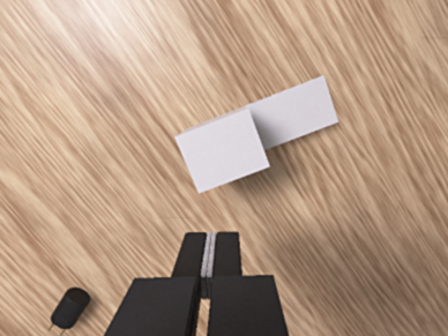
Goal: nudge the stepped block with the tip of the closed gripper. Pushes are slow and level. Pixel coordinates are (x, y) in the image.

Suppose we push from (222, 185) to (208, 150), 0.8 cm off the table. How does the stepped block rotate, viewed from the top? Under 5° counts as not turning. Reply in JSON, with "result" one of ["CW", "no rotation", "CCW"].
{"result": "CW"}
